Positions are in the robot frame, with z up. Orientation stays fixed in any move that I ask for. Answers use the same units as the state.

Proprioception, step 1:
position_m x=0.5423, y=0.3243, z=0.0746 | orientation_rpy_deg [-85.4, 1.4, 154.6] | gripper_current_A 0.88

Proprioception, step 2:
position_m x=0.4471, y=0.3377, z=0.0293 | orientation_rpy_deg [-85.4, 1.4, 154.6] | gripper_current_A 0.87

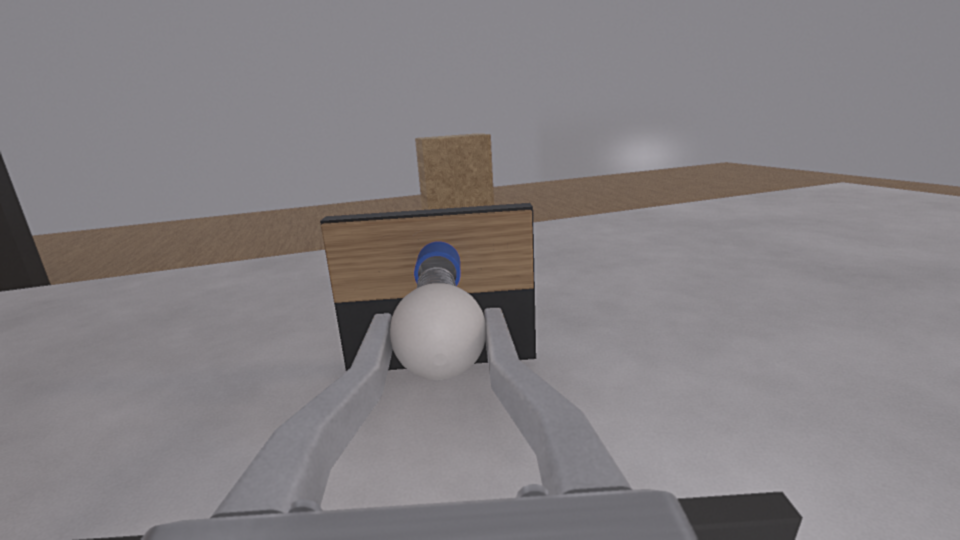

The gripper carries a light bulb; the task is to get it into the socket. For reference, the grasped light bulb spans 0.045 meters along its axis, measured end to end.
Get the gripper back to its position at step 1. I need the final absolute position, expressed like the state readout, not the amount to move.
x=0.5423, y=0.3243, z=0.0746
